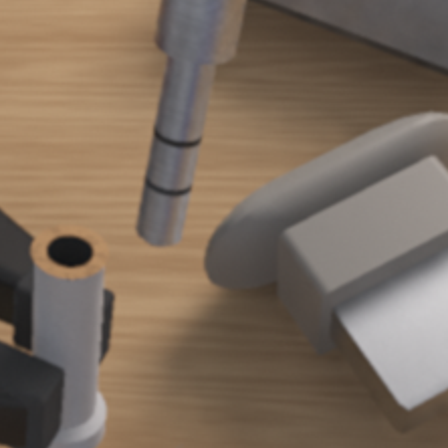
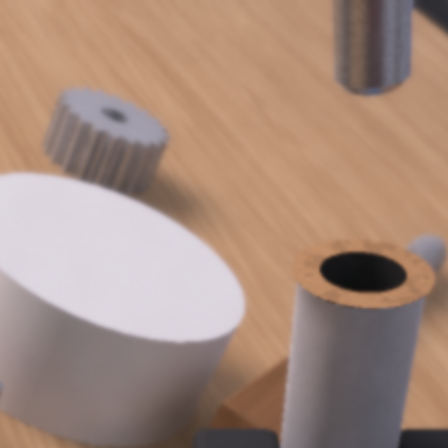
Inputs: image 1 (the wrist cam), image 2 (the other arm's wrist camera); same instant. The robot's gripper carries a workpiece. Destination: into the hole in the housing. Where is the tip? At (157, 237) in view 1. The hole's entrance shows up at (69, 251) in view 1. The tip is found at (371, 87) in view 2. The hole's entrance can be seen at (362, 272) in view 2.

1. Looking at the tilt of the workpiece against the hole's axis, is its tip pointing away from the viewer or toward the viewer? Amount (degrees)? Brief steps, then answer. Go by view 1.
If it were straight, the workpiece would be seen about 49° from end-on
It's seen about 54° from end-on
Its tail end leans 54 - 49 = 5° away from the viewer, so its tip points toward the viewer
Answer: toward, 5°

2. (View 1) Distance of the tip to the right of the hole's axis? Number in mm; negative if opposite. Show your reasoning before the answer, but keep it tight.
Tip at (157, 237), hole at (69, 251)
Gap along the axis ≈ 10.0 mm
Pushed straight in, it lands at (152, 291)
Its miss has a component of 85.3 px to the right
Scale that way ≈ 7.07 px/mm
Offset = 85.3 / 7.07 = 12.1 mm
Answer: 12.1

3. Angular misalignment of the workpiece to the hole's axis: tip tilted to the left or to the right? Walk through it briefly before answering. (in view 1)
Tip at (157, 237)
30 mm back along its center line: (194, 44)
If it were straight, that would be at (172, 53)
The difference has a component of 22.0 px to the right
At about 8.07 px/mm, that's 22.0 / 8.07 = 2.7 mm
Its tail end leans asin(2.7 / 30) = 5° that way, so its tip points to the left
Answer: left

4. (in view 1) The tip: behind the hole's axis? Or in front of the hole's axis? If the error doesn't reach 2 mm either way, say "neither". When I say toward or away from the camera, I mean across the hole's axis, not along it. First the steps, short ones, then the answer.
View 1: tip at (157, 237), hole at (69, 251)
View 2: tip at (371, 87), hole at (362, 272)
Let g be the gap along the axis, d the offset away from view 1's camera, and s the offset to the right in view 1
s ≈ 12.1 mm
In view 1 it looks 2.6 mm out along the axis: 0.74 g + 0.67 d - 0.03 s = 2.6
In view 2 it looks 15.3 mm out along the axis: 0.88 g - 0.27 d + 0.39 s = 15.3
Solving: g = 10.0 mm, d = -6.6 mm
Answer: in front

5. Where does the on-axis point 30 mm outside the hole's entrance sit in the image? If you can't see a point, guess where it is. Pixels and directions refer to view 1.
(76, 81)

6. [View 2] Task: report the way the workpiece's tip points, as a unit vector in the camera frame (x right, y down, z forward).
[0.12, 0.81, 0.58]

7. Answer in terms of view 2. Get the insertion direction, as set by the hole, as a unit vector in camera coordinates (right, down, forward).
[0.00, 0.78, 0.62]

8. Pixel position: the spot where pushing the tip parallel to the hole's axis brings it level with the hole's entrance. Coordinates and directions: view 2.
(357, 198)
